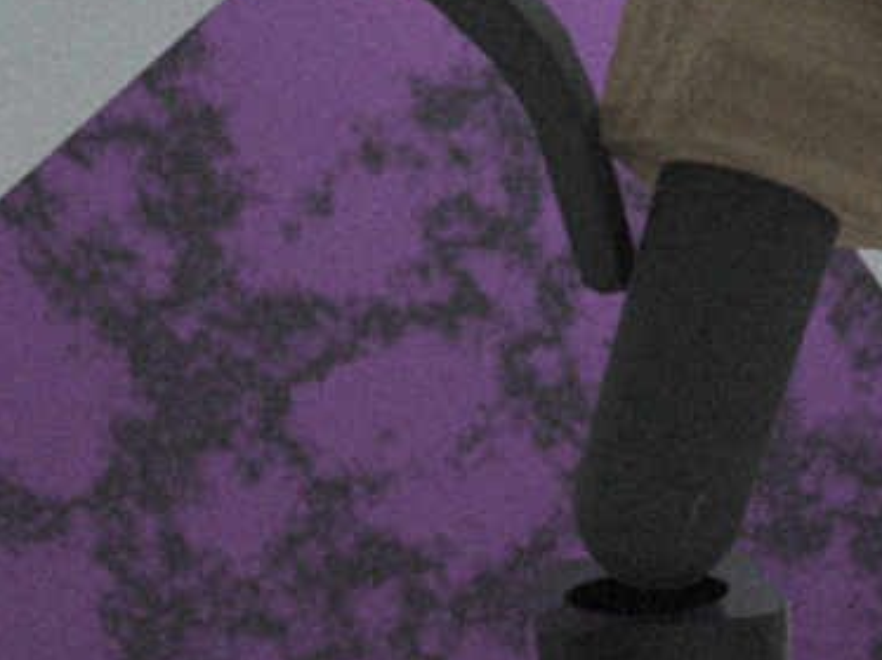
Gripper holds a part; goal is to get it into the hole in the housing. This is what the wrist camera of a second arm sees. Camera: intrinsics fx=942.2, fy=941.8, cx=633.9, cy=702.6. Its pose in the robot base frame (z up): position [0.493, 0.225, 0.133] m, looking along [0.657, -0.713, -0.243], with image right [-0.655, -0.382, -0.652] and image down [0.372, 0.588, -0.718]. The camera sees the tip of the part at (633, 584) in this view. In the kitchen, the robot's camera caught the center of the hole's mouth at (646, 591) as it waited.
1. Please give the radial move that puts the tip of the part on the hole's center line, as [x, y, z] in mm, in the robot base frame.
[-0.2, -2.1, -0.8]
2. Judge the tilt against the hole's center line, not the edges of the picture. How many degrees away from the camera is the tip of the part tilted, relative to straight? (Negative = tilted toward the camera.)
-4°
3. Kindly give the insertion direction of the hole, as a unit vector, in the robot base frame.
[0.55, 0.25, -0.80]
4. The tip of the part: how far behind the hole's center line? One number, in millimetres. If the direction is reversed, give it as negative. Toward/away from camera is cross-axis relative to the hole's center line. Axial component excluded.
-1.7
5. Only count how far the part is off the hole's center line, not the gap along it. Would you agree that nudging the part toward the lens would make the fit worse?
Yes
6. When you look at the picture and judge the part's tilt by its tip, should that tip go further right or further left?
The tip should go further right.
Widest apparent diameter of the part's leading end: 33 px
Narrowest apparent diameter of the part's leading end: 6 px
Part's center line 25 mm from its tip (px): (697, 373)
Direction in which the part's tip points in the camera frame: [-0.29, 0.91, 0.29]
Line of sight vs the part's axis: 80°
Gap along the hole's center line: 1.5 mm
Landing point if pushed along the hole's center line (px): (634, 595)
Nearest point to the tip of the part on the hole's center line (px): (645, 579)
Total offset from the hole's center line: 2.2 mm
